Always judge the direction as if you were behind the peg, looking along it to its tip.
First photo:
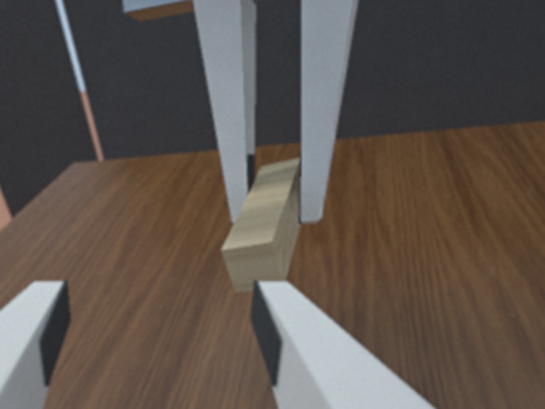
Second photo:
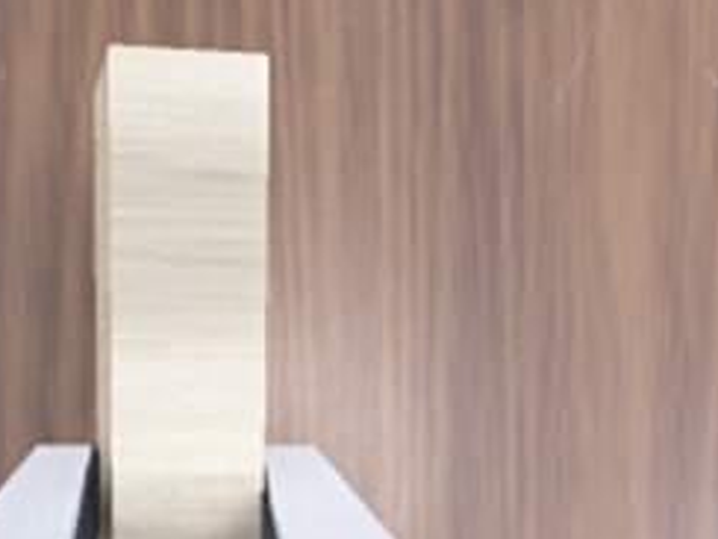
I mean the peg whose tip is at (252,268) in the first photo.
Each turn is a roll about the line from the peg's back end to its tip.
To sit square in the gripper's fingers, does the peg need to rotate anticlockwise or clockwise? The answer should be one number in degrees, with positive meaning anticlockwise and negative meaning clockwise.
10
